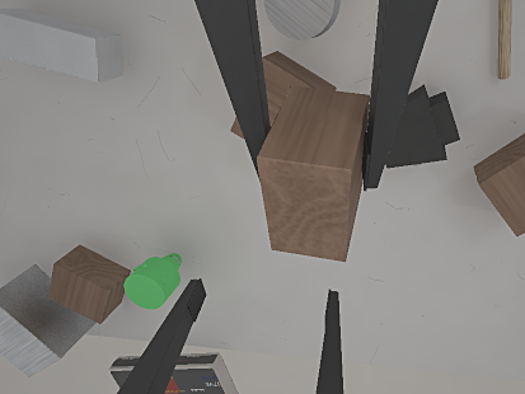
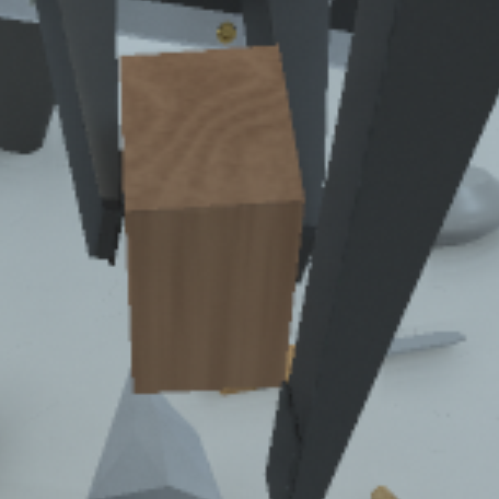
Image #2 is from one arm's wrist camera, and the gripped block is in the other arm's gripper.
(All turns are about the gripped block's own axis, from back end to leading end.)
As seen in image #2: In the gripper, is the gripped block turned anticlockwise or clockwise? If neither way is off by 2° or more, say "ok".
anticlockwise
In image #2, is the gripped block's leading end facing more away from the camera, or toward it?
toward
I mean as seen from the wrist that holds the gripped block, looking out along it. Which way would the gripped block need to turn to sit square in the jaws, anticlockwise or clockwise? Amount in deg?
anticlockwise, 13°
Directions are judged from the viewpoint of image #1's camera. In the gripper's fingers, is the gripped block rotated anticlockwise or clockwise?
clockwise
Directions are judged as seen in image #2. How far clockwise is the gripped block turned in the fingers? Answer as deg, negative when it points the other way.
-13
